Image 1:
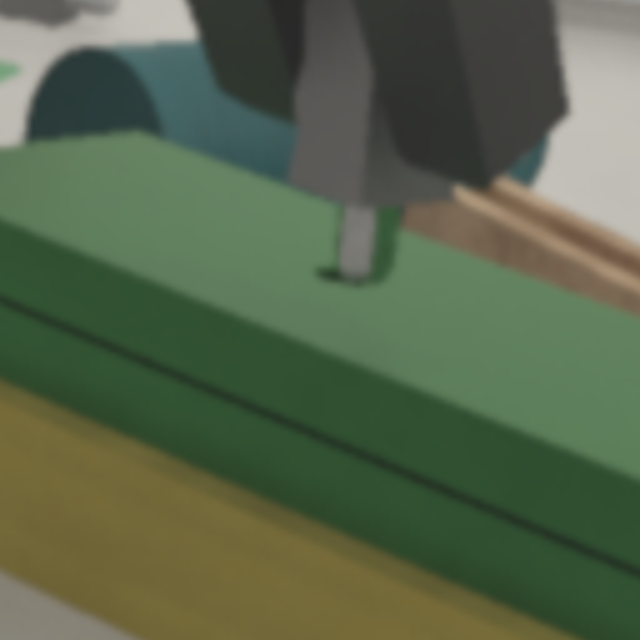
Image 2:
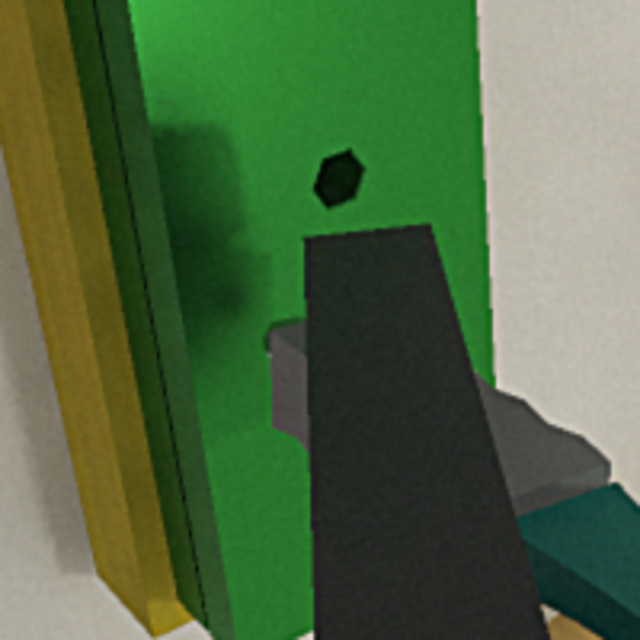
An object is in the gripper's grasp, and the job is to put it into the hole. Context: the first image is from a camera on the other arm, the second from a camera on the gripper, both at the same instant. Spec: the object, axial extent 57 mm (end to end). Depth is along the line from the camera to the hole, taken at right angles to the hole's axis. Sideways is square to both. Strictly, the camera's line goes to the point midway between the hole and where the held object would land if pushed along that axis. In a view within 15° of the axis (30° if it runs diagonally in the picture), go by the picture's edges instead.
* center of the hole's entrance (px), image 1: (346, 275)
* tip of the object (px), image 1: (362, 278)
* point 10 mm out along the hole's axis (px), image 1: (371, 104)
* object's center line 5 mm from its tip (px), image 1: (371, 188)
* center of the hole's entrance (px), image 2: (339, 180)
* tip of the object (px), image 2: (280, 335)
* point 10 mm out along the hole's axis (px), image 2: (437, 233)
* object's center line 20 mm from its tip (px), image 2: (479, 476)
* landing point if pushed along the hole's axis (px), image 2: (257, 319)
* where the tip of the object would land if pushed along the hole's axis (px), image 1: (355, 326)
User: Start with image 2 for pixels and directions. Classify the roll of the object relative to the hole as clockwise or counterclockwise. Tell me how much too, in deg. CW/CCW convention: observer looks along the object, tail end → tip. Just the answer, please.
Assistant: 8° clockwise
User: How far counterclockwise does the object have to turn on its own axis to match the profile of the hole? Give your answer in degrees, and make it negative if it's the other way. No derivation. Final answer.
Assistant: 8
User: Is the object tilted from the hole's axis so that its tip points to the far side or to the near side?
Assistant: far side
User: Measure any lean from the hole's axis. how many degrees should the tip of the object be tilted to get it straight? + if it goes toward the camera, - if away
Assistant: +2°
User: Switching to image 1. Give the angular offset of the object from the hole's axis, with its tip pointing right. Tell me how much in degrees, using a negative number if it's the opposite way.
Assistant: 2
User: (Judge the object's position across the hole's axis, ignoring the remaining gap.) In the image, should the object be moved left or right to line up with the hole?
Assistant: Left
